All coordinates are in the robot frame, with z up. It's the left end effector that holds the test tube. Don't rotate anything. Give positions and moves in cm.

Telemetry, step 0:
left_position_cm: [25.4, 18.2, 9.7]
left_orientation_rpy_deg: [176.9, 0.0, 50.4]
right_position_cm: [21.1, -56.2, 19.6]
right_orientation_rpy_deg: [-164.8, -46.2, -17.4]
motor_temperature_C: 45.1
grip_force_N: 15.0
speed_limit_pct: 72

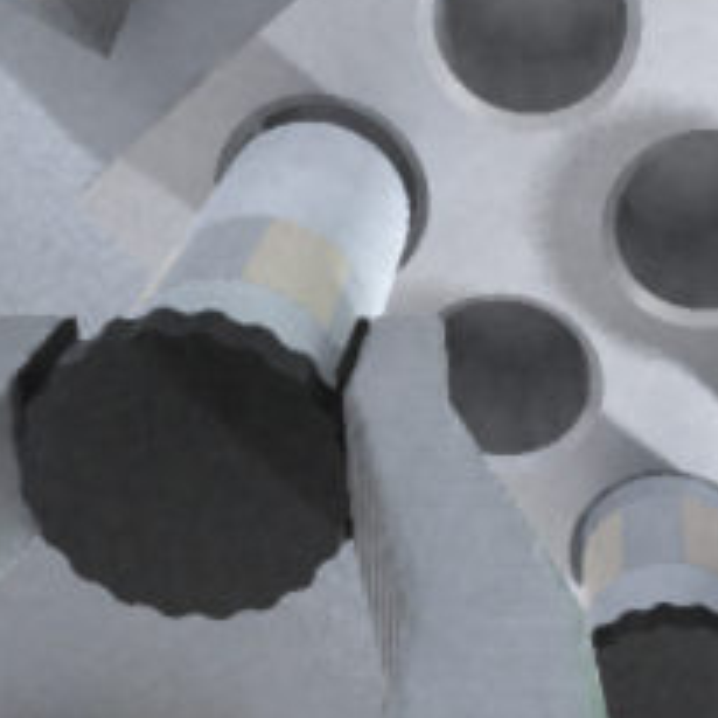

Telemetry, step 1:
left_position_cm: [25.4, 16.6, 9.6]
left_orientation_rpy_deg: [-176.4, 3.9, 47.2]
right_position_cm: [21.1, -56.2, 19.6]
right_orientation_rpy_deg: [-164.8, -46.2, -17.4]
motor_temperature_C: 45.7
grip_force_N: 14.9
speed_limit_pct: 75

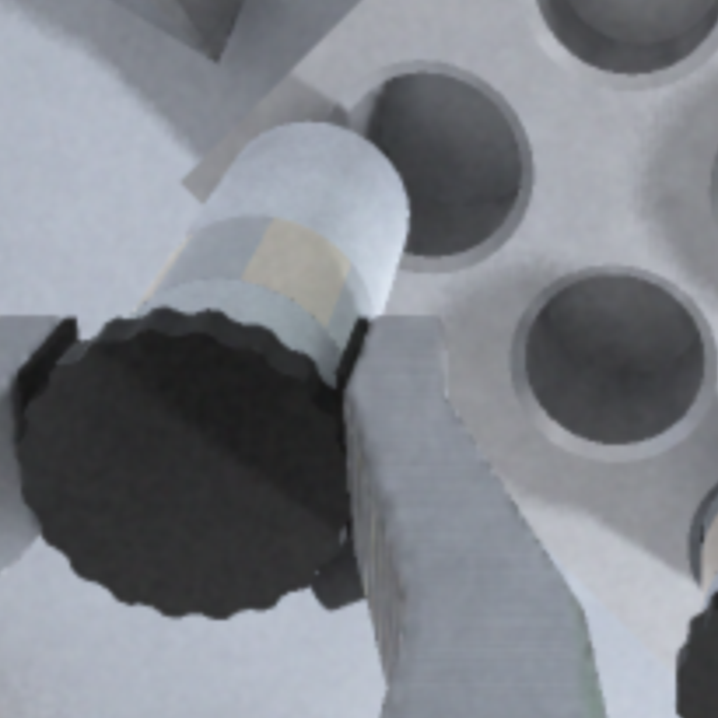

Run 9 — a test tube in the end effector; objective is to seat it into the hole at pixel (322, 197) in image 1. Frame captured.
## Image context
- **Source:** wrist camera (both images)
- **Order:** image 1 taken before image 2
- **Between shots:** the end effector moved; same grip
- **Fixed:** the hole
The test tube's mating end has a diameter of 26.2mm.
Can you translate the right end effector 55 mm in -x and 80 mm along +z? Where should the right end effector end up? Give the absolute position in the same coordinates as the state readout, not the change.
[15.6, -56.2, 27.6]

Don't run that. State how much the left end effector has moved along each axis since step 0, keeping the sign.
[0.0, -1.6, -0.1]
